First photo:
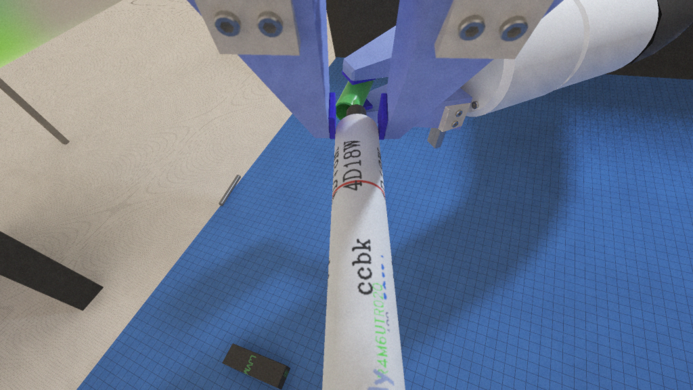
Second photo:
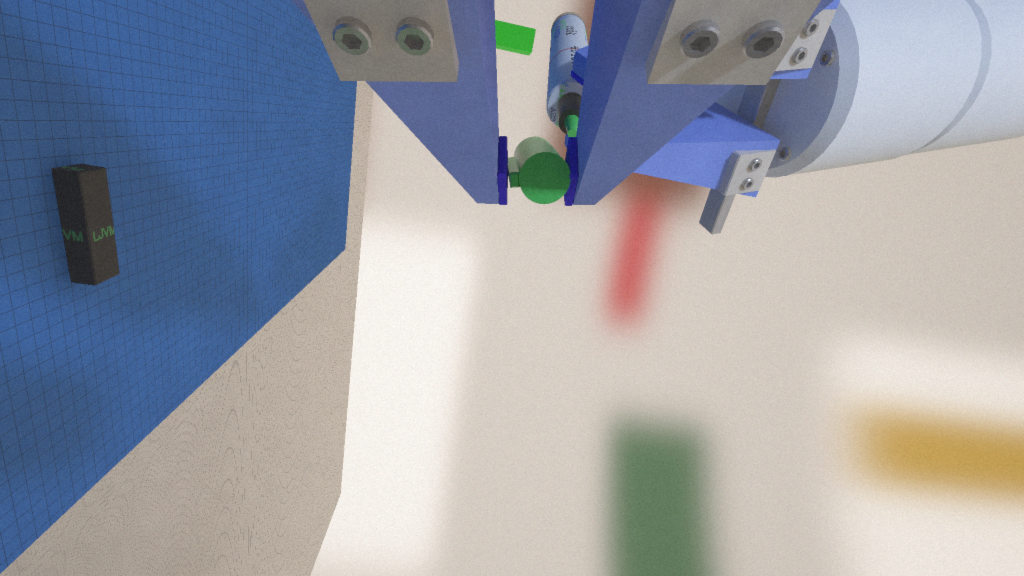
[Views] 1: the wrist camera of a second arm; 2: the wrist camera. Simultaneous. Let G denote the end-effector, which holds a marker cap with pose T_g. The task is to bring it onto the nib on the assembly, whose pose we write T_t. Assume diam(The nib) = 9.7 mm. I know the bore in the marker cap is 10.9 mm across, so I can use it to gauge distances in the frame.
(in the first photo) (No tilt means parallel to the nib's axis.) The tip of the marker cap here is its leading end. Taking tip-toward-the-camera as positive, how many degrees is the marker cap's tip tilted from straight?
-6 degrees
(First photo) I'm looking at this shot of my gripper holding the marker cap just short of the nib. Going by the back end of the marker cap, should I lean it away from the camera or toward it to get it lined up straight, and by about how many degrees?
Away from the camera, 6°
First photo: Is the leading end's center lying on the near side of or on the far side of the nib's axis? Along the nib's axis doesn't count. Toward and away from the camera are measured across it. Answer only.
far side
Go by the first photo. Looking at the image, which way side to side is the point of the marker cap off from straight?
Left
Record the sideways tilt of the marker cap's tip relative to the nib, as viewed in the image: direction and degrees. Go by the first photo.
Left, 17°
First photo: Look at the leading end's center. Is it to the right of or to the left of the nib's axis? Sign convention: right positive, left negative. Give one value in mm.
-5.0
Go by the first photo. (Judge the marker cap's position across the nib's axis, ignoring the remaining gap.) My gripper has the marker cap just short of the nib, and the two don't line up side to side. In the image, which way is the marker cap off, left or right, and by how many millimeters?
Left, 5.0 mm
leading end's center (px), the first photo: (345, 113)
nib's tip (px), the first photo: (356, 102)
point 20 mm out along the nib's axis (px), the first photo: (355, 81)
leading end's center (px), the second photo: (534, 158)
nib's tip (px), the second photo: (572, 133)
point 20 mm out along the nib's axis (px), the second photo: (573, 163)
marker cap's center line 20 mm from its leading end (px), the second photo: (540, 170)
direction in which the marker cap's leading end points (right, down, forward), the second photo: [-0.05, -0.42, 0.91]
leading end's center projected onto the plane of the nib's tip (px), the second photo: (535, 145)
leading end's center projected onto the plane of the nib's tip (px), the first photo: (345, 123)
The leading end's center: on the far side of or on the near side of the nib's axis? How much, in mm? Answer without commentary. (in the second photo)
4.1 mm to the far side
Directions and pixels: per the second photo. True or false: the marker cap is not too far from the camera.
False
